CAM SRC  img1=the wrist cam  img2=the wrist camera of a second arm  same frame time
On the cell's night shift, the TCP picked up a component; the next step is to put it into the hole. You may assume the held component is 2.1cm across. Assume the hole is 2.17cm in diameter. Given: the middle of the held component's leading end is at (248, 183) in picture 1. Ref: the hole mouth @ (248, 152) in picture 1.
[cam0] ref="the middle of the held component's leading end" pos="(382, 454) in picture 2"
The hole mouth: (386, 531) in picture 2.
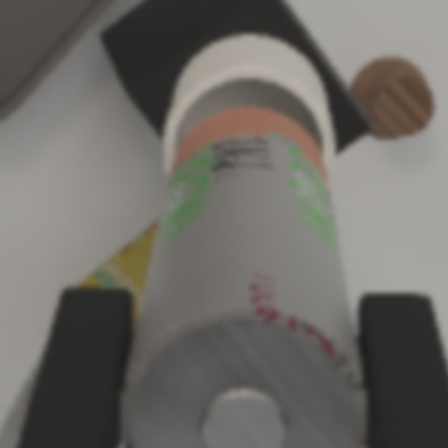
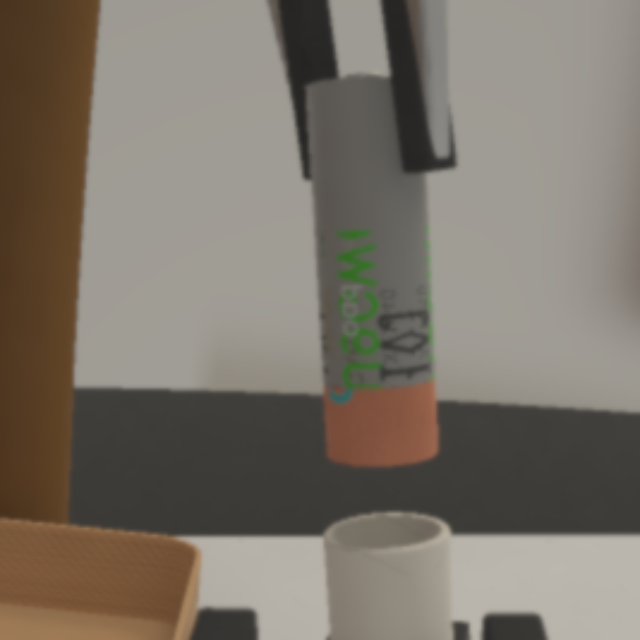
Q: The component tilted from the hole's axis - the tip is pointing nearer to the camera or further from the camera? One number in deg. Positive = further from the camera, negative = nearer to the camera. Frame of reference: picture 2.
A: 0
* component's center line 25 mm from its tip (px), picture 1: (247, 246)
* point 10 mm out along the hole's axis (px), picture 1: (248, 171)
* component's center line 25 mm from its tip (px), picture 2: (376, 323)
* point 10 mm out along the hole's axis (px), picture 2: (384, 481)
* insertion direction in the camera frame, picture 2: [0.05, 0.94, 0.33]
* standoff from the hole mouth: 15 mm
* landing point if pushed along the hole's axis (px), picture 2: (386, 531)
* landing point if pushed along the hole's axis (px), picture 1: (249, 153)
